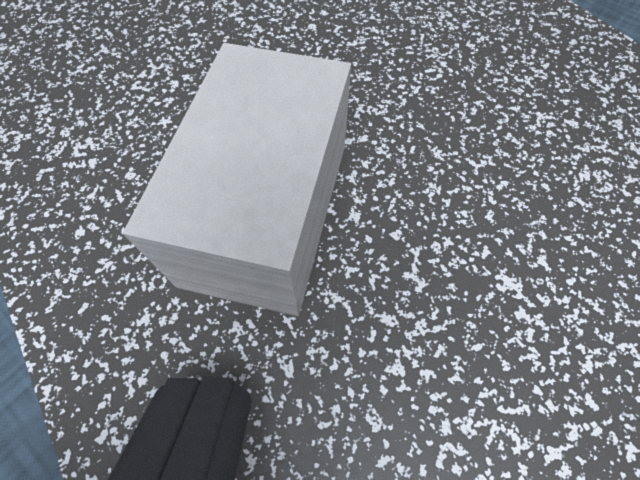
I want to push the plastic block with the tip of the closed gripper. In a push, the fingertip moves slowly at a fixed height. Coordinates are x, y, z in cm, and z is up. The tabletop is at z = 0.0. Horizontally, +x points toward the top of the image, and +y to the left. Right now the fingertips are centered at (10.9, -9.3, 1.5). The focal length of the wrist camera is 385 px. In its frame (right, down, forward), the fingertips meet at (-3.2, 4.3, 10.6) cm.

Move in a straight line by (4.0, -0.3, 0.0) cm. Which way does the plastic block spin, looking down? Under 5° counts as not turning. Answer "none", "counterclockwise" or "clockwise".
none
